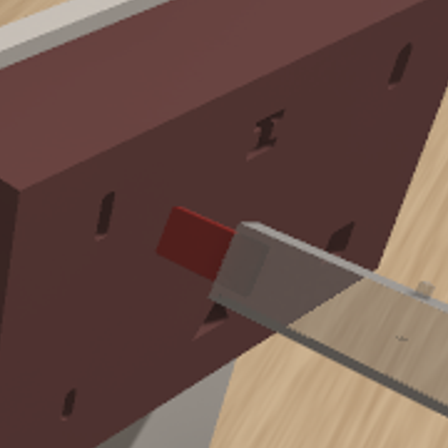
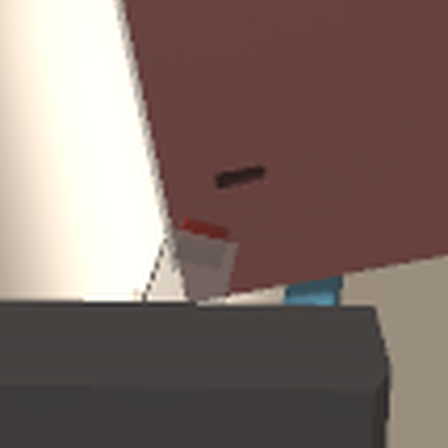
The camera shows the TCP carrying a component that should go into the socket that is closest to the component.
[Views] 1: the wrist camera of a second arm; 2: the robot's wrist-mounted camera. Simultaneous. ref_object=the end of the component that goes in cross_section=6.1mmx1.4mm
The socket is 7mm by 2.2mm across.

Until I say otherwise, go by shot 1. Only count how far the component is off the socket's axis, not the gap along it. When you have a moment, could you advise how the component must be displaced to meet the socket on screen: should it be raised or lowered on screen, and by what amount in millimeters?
Lowered, 2.5 mm

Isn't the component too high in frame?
Yes

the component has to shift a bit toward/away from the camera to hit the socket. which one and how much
away, 5.3 mm

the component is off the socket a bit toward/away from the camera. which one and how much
toward, 5.3 mm

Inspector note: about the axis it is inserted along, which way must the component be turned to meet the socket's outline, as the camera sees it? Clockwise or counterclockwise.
counterclockwise

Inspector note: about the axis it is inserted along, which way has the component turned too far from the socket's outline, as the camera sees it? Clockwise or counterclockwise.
clockwise

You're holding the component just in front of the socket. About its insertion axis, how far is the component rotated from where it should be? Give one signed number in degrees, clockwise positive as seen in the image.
+24°

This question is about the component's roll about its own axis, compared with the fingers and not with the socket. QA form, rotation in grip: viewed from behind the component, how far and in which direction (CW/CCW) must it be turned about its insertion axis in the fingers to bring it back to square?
12° CCW

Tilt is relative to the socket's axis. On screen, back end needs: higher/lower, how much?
Lower, 5°

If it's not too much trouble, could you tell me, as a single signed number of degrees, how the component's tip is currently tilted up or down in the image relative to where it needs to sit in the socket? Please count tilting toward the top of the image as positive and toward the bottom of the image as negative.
-5°

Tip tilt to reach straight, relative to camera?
4° toward the camera.

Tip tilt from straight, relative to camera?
4° away from the camera.
